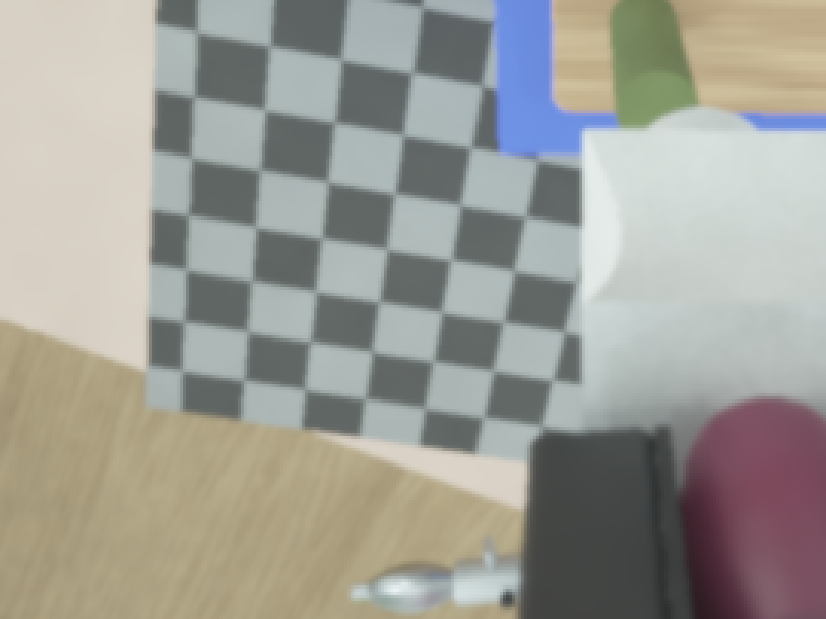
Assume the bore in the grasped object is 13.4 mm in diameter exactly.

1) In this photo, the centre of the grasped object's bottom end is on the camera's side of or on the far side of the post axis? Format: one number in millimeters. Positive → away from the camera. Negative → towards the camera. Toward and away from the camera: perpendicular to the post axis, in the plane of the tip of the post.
+1.9
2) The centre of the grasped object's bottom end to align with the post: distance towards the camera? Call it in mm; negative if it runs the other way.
+1.9
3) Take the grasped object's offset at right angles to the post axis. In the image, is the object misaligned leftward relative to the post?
No
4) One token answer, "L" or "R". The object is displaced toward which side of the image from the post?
R
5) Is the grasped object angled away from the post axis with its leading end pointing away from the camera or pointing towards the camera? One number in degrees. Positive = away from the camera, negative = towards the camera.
0.0
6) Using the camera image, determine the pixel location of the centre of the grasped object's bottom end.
(699, 171)
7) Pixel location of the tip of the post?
(657, 111)
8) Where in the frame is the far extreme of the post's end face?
(665, 148)
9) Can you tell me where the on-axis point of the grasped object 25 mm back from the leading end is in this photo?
(724, 281)
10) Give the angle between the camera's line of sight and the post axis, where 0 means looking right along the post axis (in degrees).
24.3
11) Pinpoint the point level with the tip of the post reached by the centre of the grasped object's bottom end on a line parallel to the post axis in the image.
(686, 117)
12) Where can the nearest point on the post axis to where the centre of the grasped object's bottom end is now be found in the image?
(666, 164)
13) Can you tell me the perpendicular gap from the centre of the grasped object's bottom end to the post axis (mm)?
4.4
